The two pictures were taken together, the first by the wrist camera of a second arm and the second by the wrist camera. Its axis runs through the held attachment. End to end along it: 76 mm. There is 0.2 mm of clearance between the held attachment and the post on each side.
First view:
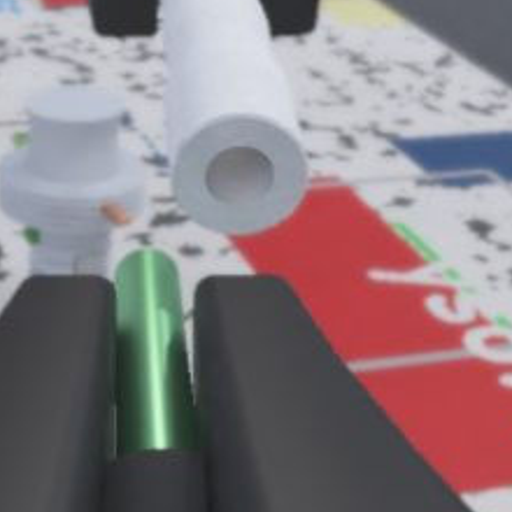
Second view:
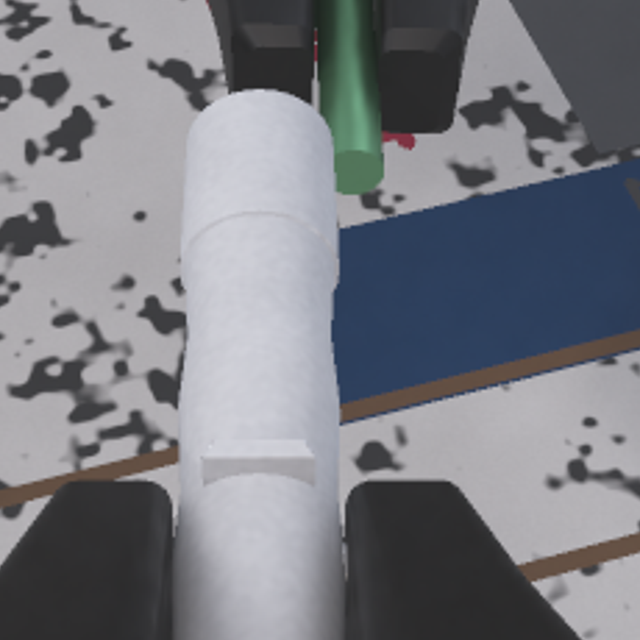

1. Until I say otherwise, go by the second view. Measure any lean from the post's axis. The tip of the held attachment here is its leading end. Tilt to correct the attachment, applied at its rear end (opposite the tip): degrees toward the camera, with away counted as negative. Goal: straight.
-6°
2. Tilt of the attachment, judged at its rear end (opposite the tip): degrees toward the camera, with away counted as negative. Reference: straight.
6°
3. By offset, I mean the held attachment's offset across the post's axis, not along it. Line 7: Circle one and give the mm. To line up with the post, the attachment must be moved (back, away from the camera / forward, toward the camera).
Back, away from the camera, 7.2 mm
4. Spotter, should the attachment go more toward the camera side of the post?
No
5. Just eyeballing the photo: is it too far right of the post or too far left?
It's too far left.
